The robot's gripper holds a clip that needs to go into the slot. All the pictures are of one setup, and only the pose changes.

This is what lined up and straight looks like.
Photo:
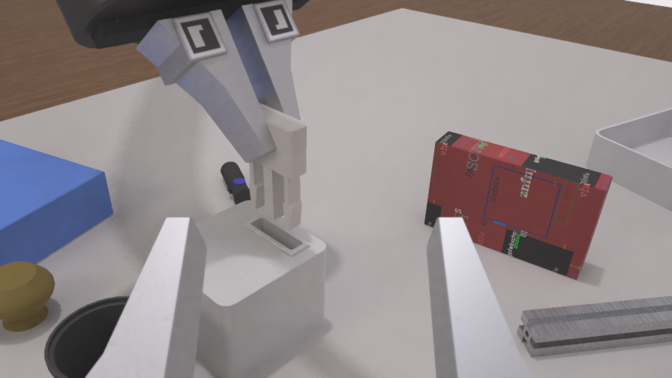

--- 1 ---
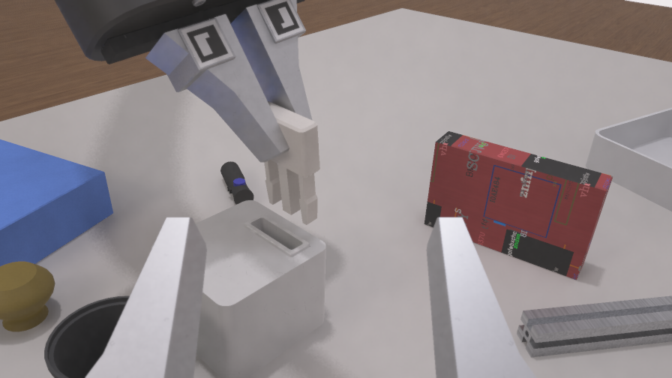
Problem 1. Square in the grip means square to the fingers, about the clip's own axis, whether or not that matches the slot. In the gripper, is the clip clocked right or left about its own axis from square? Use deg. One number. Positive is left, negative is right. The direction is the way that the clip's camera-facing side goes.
0
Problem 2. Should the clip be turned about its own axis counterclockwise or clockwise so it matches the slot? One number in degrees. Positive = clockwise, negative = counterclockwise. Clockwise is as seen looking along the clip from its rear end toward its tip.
0
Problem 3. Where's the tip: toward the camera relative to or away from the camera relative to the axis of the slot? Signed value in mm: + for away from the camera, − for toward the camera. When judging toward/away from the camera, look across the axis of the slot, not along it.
5.6
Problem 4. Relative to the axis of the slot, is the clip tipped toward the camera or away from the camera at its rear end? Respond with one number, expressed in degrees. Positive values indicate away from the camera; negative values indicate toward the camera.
-4
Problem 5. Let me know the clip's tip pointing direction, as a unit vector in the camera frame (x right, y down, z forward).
[0.04, 0.82, 0.58]
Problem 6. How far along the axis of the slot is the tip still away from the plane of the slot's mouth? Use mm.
8.7 mm

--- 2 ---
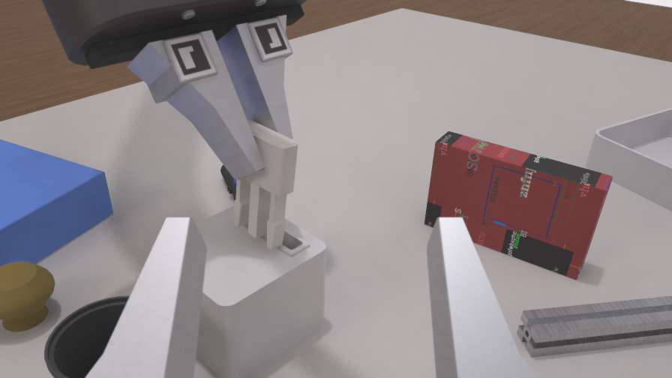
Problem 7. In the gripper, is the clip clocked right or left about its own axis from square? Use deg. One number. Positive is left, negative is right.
0
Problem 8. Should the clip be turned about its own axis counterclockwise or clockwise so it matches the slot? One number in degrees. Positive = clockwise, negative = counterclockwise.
0
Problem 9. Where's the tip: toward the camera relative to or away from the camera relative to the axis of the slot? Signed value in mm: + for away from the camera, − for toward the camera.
-2.4
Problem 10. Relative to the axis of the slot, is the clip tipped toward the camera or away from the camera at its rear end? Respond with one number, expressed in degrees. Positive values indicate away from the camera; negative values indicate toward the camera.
5
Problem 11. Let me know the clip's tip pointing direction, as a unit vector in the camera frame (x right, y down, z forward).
[-0.12, 0.89, 0.43]
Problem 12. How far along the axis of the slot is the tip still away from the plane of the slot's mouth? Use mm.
1.6 mm

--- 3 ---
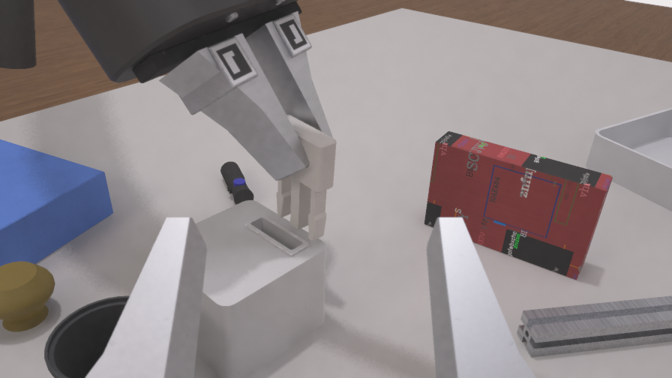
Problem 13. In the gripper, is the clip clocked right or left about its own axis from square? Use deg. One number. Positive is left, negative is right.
21
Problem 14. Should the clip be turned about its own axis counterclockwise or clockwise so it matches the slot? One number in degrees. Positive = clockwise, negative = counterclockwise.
-4
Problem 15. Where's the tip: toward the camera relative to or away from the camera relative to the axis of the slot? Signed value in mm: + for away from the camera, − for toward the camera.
3.1
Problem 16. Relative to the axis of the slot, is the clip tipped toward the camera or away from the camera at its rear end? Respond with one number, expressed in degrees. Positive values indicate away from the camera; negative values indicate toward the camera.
0
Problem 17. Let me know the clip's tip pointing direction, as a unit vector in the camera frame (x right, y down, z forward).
[-0.06, 0.85, 0.52]
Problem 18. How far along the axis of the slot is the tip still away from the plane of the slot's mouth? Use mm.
1.9 mm

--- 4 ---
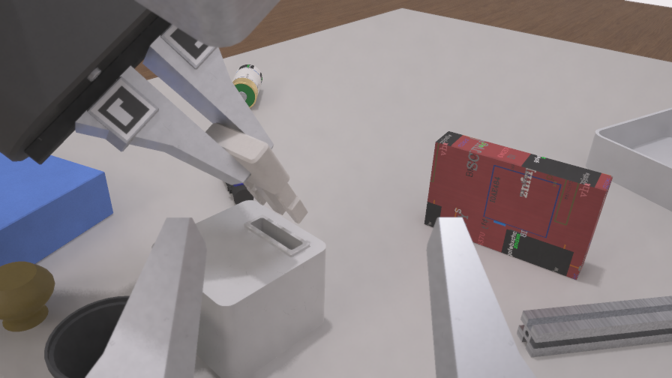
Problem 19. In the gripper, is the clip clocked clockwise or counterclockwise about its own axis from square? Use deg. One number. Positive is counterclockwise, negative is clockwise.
0
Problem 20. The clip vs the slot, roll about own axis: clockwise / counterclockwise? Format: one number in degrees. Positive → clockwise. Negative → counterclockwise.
-3
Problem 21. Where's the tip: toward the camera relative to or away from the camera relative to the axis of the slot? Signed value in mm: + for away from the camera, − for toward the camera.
2.9
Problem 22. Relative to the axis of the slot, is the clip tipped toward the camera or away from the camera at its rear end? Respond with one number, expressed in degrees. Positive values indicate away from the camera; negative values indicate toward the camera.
-22
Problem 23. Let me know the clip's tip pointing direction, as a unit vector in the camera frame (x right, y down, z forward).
[0.32, 0.55, 0.77]
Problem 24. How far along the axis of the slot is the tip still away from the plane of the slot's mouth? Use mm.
11.9 mm

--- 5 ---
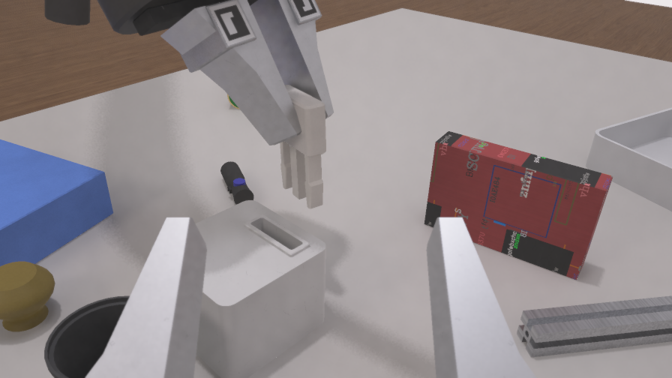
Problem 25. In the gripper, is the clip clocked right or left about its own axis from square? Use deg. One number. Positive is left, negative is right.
24
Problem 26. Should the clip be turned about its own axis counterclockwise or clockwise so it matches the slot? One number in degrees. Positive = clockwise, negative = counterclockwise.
-13
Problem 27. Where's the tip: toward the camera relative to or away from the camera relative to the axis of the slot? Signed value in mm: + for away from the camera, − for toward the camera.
12.4
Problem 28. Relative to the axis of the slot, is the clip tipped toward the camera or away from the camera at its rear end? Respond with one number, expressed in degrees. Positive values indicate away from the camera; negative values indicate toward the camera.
3
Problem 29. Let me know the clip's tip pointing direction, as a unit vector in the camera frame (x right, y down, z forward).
[0.02, 0.88, 0.48]
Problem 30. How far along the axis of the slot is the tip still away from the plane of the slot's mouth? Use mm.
12.2 mm
